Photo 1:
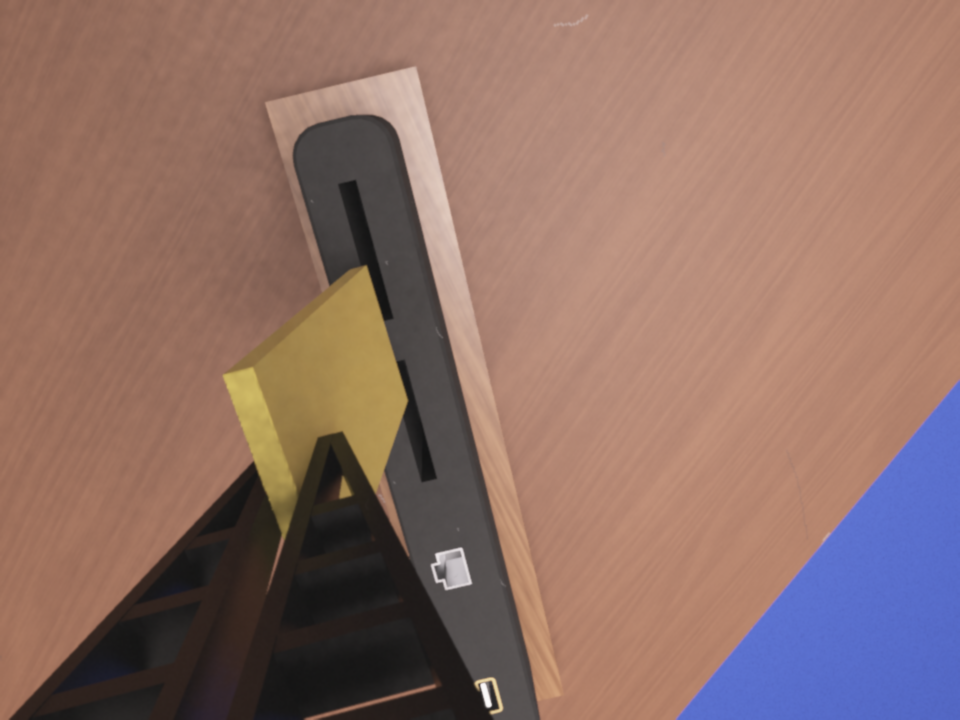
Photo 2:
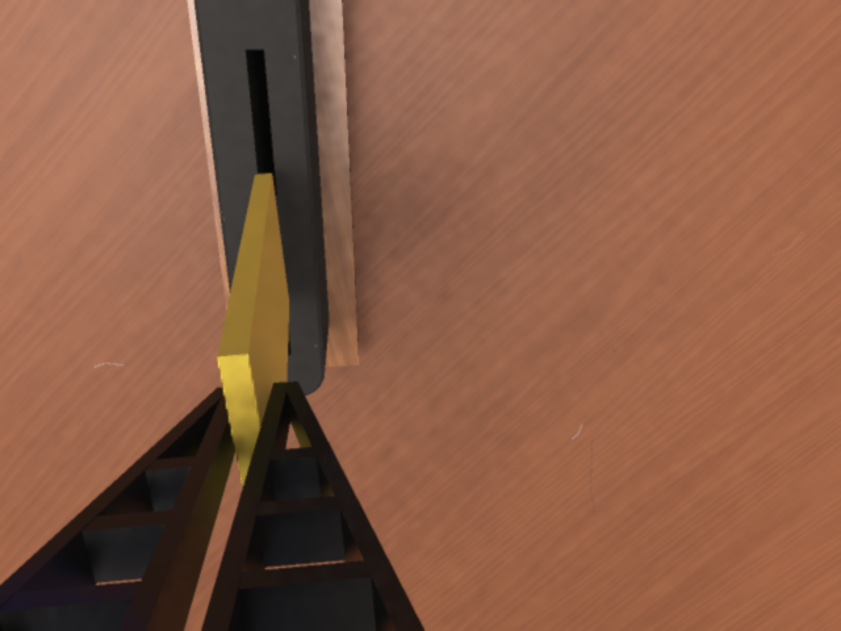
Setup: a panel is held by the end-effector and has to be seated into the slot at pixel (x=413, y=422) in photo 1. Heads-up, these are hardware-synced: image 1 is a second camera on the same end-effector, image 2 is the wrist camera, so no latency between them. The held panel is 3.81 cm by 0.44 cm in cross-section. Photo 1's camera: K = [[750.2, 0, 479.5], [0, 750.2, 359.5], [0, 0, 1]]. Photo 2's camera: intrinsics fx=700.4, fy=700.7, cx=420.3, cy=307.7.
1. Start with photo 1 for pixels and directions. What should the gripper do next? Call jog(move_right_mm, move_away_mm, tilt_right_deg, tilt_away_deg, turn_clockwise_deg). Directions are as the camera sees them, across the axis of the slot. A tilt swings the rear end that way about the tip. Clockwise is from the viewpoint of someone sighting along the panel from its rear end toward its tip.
jog(12.1, 27.4, 5, 2, 2)
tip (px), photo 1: (379, 336)
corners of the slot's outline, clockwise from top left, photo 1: (387, 363), (404, 359), (437, 478), (421, 482)
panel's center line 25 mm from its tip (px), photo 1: (364, 361)
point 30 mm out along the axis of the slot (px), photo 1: (410, 469)
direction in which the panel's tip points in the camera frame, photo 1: [0.02, -0.27, 0.96]
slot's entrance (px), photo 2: (261, 125)
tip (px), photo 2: (272, 241)
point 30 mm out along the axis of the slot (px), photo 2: (245, 145)
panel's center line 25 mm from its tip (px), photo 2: (269, 278)
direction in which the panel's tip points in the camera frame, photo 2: [-0.15, -0.44, 0.88]
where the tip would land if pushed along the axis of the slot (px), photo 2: (276, 231)
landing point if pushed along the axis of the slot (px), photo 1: (381, 326)
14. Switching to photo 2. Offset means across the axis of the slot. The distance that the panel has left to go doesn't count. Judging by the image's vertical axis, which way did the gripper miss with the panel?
Down
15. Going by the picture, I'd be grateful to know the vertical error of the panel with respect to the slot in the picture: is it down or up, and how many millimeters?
Down, 30 mm
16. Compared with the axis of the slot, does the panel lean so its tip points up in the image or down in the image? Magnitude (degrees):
3.4° up
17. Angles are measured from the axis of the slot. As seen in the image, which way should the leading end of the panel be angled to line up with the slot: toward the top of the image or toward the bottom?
bottom
